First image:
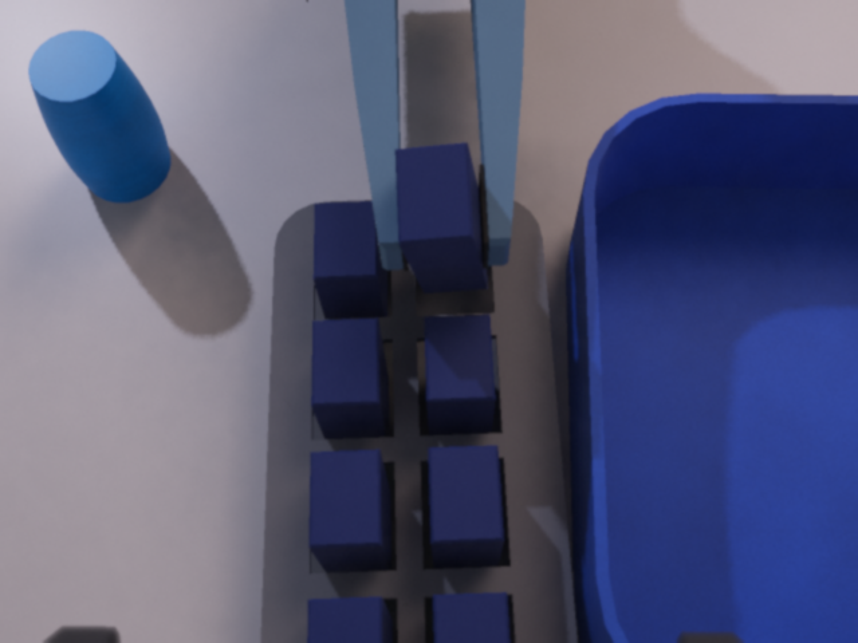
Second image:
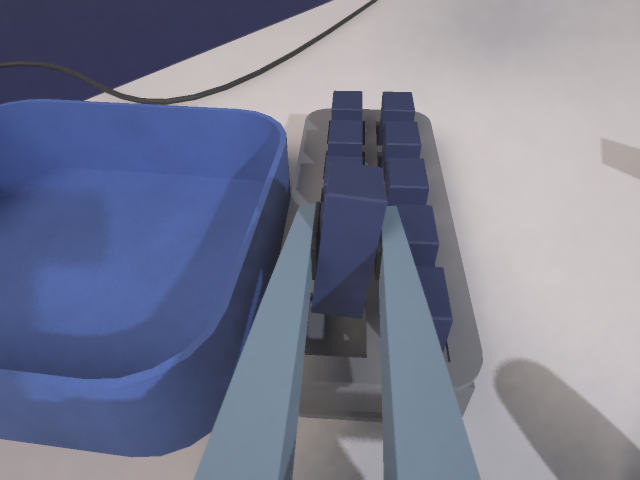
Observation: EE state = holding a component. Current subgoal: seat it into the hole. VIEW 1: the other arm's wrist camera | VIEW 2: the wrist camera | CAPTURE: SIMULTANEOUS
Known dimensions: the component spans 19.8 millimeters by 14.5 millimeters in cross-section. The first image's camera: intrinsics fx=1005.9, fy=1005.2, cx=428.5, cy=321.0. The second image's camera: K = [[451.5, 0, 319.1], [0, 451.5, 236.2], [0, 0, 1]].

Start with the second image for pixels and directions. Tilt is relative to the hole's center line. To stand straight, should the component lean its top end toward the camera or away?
toward

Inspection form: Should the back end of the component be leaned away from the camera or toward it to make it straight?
The back end should be leaned 9.8° toward the camera.
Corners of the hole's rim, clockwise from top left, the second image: (310, 292), (366, 295), (366, 358), (303, 354)
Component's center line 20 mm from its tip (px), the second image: (346, 239)

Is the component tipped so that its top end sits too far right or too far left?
right

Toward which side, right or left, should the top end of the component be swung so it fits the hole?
left
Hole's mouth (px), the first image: (453, 269)
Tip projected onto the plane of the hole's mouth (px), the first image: (454, 274)
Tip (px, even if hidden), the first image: (454, 250)
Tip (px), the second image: (337, 294)
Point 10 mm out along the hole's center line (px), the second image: (337, 303)
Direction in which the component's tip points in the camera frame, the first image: [0.13, 0.23, 0.96]
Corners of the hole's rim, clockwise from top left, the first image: (413, 227), (489, 224), (495, 313), (416, 315)
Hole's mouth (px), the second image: (336, 323)
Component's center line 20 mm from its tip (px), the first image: (444, 222)

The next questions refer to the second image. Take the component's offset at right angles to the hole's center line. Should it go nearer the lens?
Yes
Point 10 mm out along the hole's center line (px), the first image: (453, 250)
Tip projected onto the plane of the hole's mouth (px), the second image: (336, 319)

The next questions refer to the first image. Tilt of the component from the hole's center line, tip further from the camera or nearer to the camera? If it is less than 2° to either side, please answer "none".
Further

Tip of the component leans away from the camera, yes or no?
Yes

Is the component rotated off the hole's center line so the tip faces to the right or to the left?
Right

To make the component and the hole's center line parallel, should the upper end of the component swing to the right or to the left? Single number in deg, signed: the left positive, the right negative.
-6.1
